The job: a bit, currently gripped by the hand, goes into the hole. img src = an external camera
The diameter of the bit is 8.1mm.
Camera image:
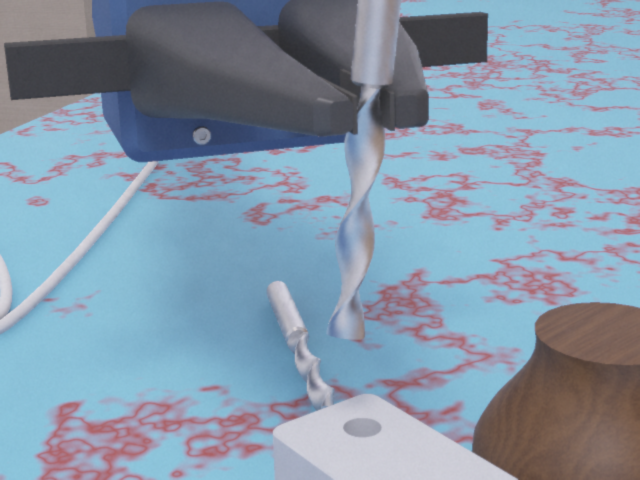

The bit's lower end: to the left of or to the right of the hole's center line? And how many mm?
3.4 mm left
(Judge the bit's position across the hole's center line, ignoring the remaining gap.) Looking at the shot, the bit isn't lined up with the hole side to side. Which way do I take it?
Right
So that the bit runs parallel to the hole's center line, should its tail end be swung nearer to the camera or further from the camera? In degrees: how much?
2° nearer
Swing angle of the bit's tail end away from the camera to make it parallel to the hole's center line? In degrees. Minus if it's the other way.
-2
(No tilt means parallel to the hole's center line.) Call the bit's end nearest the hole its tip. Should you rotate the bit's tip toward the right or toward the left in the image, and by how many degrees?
Toward the right, 6°
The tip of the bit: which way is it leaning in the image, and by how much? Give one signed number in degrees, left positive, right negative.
6°
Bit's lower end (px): [345, 335]
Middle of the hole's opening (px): [362, 427]
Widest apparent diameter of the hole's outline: 39 px
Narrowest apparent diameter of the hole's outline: 20 px
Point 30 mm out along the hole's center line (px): [361, 300]
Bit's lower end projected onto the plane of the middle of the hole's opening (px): [346, 428]
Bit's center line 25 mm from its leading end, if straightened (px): [344, 222]
